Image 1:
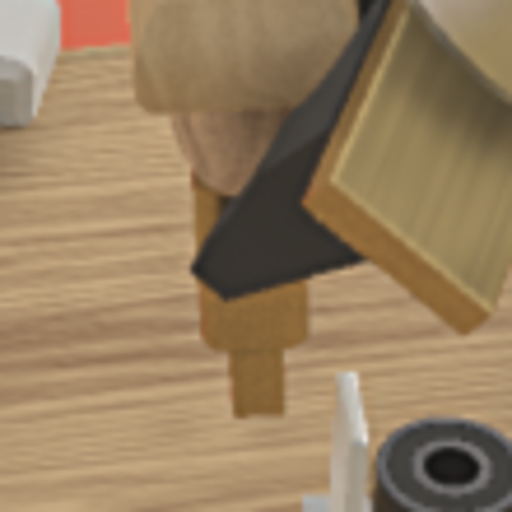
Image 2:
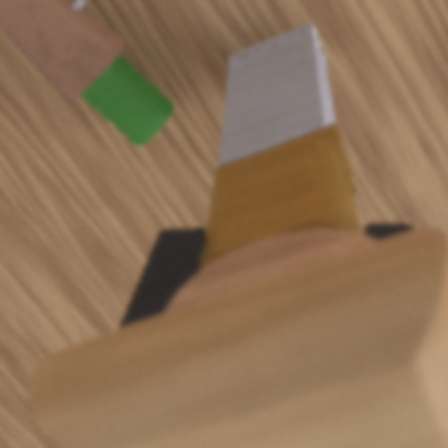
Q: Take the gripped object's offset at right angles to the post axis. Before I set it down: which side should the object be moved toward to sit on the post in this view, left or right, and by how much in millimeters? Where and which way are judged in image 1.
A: Right, 13.3 millimeters
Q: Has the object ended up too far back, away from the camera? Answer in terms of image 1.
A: Yes
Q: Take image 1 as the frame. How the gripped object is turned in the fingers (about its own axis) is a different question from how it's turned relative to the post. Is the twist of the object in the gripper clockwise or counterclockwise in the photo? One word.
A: counterclockwise
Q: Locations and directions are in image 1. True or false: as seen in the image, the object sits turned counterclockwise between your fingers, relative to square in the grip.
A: True
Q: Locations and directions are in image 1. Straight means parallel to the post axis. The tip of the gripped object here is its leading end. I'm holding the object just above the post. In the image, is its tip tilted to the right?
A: Yes
